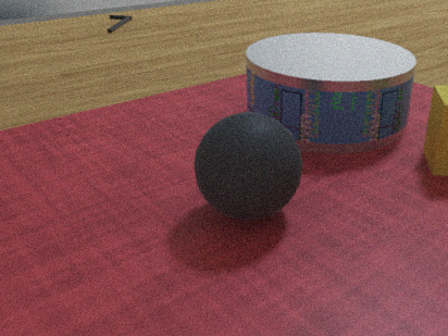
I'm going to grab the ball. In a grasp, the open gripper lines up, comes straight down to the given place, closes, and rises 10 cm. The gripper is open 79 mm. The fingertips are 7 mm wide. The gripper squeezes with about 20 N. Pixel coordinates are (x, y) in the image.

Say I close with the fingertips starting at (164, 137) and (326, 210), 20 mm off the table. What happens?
It's held firmly, and lifts cleanly.
